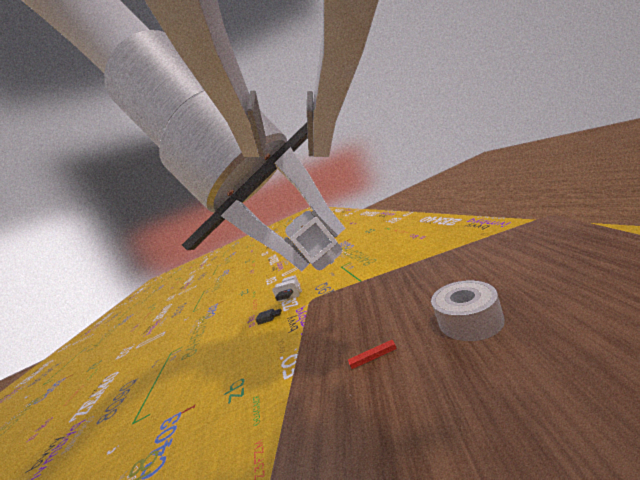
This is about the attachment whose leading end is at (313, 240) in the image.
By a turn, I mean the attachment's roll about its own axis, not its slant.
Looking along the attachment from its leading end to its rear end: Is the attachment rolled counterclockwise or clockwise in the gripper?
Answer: Clockwise
